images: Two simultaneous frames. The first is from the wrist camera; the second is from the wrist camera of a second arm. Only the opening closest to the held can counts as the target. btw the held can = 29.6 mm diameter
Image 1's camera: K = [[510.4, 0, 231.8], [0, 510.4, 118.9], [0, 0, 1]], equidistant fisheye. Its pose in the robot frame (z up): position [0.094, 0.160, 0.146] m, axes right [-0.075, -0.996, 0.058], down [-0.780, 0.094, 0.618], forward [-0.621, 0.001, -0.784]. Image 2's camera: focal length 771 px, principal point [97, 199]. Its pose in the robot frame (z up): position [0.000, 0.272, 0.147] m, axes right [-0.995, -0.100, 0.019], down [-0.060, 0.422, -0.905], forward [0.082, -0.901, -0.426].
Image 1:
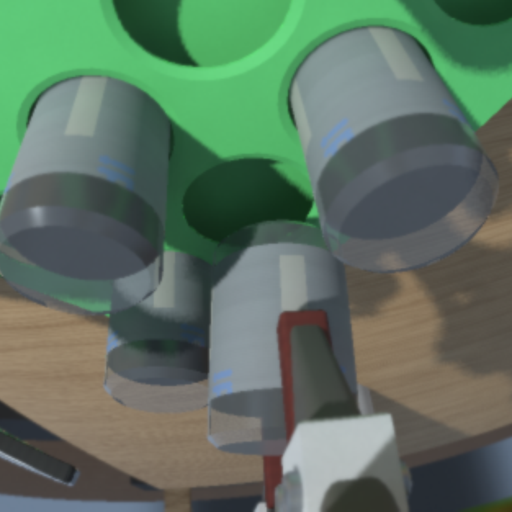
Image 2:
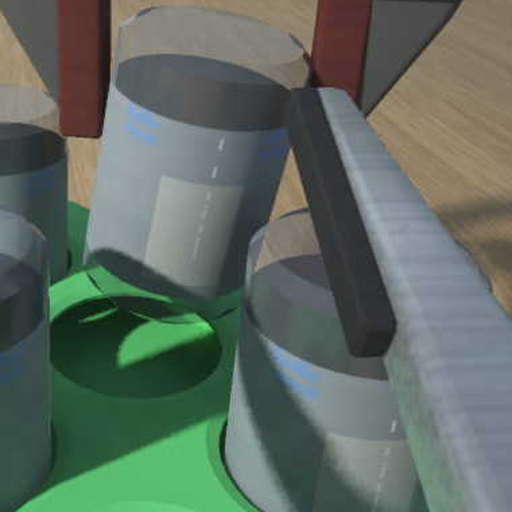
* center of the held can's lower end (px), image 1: [277, 249]
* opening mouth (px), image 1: [249, 209]
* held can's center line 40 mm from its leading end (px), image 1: [283, 422]
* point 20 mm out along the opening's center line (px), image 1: [256, 279]
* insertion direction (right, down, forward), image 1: [-0.06, -0.62, 0.78]
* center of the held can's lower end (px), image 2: [163, 277]
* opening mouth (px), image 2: [132, 336]
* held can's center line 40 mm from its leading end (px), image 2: [211, 66]
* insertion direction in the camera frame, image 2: [-0.02, 0.90, 0.43]
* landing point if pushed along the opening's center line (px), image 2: [160, 320]
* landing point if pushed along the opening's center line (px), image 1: [273, 219]
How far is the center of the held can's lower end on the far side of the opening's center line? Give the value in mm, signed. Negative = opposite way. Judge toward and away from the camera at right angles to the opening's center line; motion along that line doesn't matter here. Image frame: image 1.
5
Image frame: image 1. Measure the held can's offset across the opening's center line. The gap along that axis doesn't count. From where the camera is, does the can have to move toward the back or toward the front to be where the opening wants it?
front
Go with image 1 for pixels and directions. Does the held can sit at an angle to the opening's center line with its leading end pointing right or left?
right
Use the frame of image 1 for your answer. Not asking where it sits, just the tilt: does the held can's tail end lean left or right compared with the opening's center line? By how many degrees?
left, 5 degrees
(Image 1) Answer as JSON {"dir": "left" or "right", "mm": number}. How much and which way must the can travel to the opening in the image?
{"dir": "left", "mm": 5}
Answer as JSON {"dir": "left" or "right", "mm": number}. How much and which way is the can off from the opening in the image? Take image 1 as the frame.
{"dir": "right", "mm": 5}
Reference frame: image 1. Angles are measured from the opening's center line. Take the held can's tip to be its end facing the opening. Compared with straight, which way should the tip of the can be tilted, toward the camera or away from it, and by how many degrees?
Away from the camera, 7°
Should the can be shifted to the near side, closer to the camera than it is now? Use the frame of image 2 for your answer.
Yes
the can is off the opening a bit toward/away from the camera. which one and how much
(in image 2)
away, 6 mm
